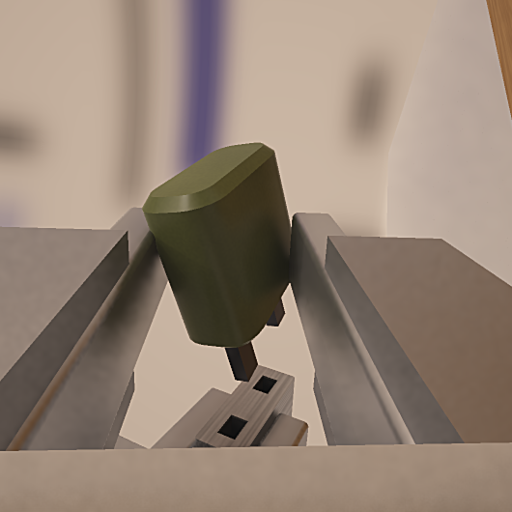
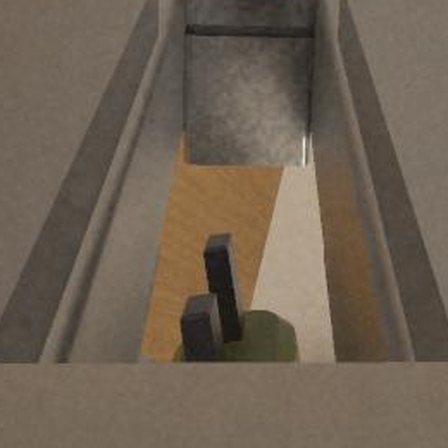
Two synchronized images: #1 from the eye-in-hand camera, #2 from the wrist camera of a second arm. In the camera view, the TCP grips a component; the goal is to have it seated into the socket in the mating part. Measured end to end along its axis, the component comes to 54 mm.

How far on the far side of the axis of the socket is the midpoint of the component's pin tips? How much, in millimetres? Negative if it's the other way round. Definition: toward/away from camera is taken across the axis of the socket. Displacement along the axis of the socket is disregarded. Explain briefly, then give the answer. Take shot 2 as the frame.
Shot 2: leading end at (208, 268), socket at (249, 97)
Shot 1: leading end at (262, 345), socket at (250, 404)
Let g be the gap along the axis, d the offset away from shot 2's camera, and s the offset to the right in shot 2
s ≈ -5.4 mm
In shot 2 it looks 24.9 mm out along the axis: 0.91 g - 0.41 d - 0.01 s = 24.9
In shot 1 it looks 15.6 mm out along the axis: 0.77 g + 0.56 d + 0.3 s = 15.6
Solving: g = 25.4 mm, d = -4.2 mm
So: -4.2
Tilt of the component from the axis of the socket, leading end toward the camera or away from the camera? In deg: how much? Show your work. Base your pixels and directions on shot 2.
Leading end at (208, 268)
10 mm back along its center line: (218, 335)
If it were straight, that would be at (207, 327)
The difference has a component of 11.2 px toward the camera
At about 4.79 px/mm, that's 11.2 / 4.79 = 2.3 mm
Its back end leans asin(2.3 / 10) = 13° that way, so its leading end points away from the camera
So: Away, 13 deg
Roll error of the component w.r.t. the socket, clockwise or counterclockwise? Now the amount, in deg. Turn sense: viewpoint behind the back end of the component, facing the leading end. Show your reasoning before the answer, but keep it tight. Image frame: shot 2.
Across its leading end, its midline runs from (195, 270) to (221, 266)
Matched to the socket, that would run from (195, 271) to (221, 266)
So it's rolled about 2° counterclockwise
So: Counterclockwise, 2 deg
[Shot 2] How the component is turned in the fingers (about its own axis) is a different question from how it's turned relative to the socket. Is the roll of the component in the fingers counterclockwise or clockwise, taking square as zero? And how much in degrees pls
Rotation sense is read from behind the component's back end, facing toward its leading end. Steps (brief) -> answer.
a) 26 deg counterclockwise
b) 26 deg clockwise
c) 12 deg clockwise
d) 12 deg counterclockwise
Across its leading end, its midline runs from (195, 270) to (221, 266)
Square in the fingers, that would run from (197, 268) to (219, 269)
So it's rolled about 26° clockwise
So: b
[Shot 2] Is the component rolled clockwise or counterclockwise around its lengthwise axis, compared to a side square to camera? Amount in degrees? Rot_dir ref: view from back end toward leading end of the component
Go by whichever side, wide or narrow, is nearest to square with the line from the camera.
Counterclockwise, 11 deg
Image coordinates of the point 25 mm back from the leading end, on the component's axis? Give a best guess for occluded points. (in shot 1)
(241, 271)
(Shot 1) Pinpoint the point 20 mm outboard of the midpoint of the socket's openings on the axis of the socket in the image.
(252, 348)
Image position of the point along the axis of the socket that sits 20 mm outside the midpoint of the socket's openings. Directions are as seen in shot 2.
(245, 219)
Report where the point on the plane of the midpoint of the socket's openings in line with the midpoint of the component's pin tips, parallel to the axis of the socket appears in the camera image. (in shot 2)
(211, 110)
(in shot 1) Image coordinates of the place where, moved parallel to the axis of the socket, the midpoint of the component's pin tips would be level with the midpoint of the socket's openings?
(258, 418)
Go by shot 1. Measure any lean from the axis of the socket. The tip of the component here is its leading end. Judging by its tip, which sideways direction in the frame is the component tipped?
Right
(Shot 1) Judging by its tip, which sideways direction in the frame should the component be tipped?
Left
